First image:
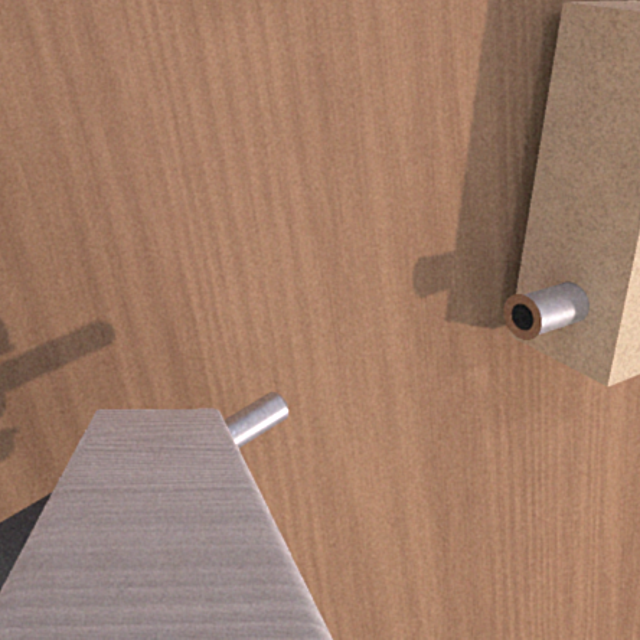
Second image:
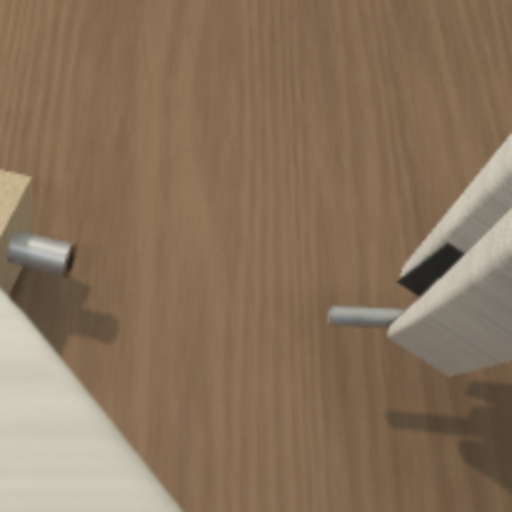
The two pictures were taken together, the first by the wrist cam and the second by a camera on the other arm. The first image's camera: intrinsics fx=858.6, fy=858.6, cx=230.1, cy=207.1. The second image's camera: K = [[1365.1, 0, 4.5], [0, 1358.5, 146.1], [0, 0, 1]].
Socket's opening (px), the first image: (522,317)
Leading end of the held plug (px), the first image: (281,403)
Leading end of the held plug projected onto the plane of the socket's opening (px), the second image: (66,250)
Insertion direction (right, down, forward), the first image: [0.84, -0.14, 0.52]
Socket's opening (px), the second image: (70,260)

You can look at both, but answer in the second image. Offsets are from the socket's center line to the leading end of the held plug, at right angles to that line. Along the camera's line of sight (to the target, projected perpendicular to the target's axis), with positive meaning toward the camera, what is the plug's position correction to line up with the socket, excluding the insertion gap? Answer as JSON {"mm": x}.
{"mm": -5.8}

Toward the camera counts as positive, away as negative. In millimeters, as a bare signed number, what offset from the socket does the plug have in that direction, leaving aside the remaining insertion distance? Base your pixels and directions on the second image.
5.8
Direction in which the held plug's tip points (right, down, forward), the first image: [0.81, -0.37, 0.46]
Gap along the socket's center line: 54.5 mm
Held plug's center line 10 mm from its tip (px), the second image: (381,318)

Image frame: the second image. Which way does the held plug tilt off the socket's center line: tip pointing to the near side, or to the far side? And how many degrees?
Near side, 7.5°

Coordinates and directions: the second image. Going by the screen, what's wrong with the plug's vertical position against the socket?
It's high

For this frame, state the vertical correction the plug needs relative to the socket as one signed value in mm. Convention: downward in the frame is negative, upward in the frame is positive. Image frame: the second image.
-1.9 mm
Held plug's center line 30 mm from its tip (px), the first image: (78,527)

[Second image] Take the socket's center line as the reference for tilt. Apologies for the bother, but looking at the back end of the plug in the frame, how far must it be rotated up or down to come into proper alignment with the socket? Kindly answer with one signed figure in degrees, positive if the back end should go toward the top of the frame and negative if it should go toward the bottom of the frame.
-11.9°

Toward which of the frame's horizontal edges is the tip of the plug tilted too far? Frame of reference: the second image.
Toward the bottom edge
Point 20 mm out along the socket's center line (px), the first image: (437,343)
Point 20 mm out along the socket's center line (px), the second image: (161,283)
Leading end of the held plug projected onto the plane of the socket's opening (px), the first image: (552,317)
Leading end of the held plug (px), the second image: (329,316)

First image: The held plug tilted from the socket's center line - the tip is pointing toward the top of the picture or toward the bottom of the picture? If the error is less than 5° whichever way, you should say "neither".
Up
